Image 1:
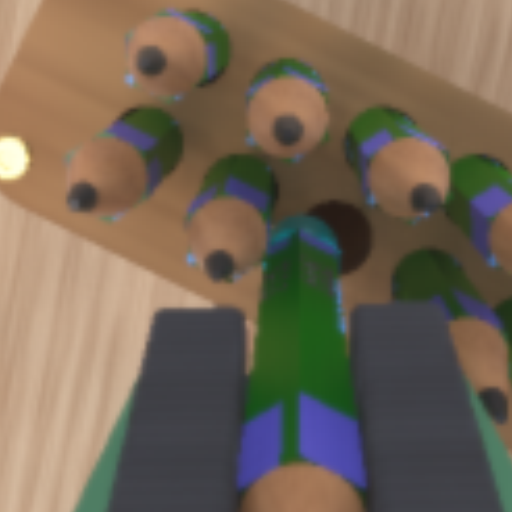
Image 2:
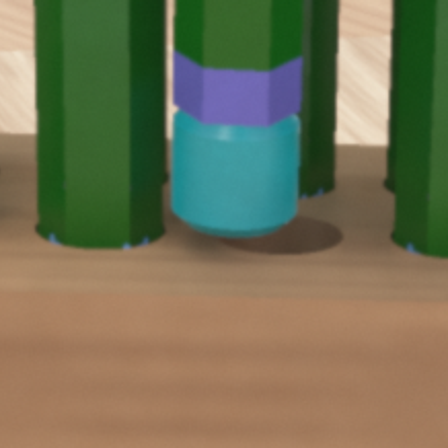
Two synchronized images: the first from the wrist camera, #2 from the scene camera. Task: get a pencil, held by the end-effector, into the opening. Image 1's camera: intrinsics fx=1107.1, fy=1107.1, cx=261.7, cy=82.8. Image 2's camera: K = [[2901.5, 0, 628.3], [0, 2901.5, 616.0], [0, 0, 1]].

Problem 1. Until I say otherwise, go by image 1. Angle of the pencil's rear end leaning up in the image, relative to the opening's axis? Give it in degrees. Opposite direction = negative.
-2
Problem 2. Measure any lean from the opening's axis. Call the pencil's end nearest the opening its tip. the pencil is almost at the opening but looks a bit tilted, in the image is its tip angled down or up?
its tip is angled up.
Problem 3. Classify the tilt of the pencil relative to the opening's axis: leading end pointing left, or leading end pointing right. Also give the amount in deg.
1° right
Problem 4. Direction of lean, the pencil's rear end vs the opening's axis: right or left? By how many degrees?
1° left
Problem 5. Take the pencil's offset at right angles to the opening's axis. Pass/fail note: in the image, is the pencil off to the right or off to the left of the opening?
Off to the left
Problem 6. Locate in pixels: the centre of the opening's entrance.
[334, 238]
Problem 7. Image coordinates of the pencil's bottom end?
[300, 250]
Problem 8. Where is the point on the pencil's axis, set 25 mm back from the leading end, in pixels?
[300, 306]
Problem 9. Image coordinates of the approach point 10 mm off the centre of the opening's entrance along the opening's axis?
[338, 254]
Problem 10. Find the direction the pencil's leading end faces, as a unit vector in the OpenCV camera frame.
[0.03, -0.10, 0.99]
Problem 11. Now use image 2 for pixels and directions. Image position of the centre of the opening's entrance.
[278, 234]
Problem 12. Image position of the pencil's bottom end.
[234, 219]
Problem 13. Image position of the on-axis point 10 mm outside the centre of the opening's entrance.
[281, 112]
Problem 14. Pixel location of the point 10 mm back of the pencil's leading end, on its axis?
[236, 97]
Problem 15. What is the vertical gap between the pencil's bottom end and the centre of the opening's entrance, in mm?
2.1
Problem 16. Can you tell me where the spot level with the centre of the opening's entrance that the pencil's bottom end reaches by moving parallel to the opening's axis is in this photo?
[233, 244]
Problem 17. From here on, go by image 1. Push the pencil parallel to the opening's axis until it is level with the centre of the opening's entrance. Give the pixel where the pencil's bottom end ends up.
[300, 246]
